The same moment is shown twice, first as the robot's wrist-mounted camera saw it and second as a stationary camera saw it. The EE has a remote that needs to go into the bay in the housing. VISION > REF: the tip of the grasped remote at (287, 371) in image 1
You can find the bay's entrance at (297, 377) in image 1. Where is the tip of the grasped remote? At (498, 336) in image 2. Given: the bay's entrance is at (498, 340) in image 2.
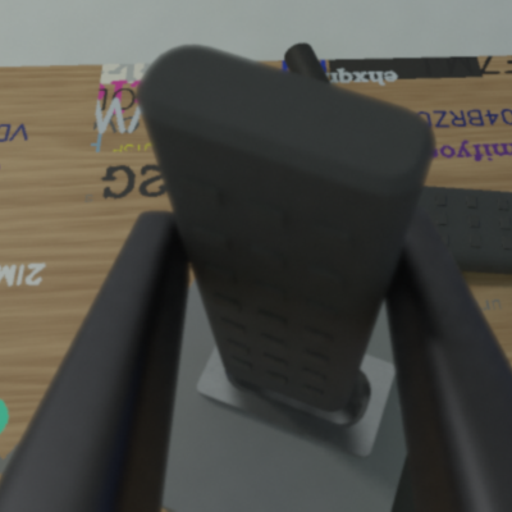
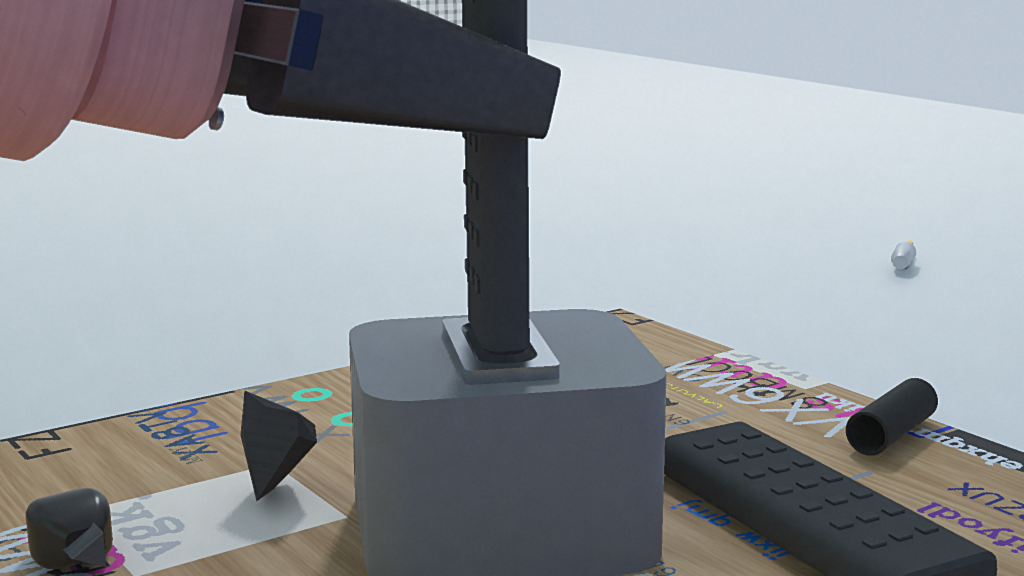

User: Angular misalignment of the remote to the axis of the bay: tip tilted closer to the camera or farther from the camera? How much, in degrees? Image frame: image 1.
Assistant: 0 deg
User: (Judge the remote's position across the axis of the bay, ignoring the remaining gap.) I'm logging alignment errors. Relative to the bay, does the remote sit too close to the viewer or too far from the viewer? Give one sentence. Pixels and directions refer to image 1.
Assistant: It sits too far from the viewer.
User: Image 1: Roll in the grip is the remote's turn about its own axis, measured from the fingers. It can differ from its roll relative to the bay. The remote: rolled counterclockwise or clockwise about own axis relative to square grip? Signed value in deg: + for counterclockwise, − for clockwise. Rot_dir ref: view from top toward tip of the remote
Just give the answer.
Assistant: -23
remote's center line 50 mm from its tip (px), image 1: (286, 293)
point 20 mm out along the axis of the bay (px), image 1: (298, 352)
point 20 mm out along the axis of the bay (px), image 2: (497, 266)
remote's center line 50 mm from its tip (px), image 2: (495, 147)
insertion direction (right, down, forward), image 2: [0.01, 0.96, 0.27]
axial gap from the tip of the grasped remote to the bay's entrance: 0.2 mm
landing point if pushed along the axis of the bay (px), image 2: (498, 337)
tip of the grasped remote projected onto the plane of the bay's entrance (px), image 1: (287, 371)
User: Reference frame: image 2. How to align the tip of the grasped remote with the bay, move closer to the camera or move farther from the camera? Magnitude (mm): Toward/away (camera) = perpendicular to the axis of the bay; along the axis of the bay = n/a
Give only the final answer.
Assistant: closer, 3.0 mm
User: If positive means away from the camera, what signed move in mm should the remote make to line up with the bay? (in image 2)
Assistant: -3.0 mm
